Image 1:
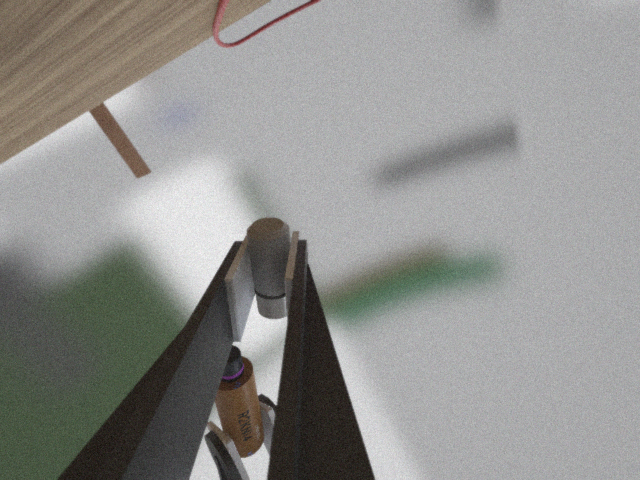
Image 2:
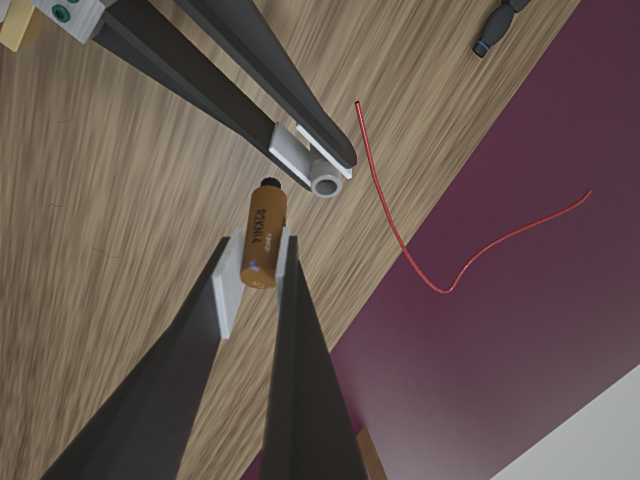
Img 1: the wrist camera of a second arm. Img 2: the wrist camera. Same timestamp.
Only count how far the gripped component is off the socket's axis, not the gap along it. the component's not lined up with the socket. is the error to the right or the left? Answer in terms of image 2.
to the left

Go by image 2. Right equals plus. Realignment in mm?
23.7 mm

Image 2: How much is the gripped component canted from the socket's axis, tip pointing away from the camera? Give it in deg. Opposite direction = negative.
1.1

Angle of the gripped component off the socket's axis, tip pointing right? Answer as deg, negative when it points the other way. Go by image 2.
0.8

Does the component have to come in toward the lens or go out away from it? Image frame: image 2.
out

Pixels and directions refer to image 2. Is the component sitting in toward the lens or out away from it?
in
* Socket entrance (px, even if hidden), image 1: (276, 307)
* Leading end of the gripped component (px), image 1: (227, 354)
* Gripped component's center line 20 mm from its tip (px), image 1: (236, 394)
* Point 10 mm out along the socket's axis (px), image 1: (278, 327)
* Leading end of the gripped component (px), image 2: (270, 184)
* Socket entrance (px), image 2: (326, 187)
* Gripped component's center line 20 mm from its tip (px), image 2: (267, 220)
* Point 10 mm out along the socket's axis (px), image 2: (327, 204)
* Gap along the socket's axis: 2.6 mm
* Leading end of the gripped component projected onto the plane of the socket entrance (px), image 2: (271, 180)
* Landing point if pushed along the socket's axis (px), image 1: (226, 348)

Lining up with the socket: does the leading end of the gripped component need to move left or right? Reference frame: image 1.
Right
